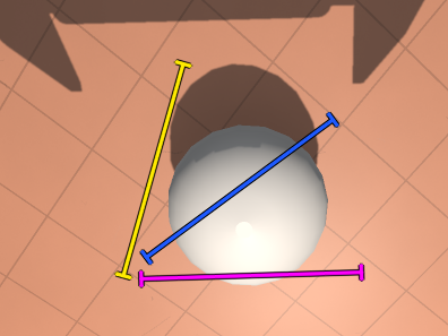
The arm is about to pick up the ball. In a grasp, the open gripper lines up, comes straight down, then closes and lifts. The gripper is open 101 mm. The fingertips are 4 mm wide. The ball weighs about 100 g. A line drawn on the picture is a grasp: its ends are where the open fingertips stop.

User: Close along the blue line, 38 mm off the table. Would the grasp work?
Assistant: Yes.
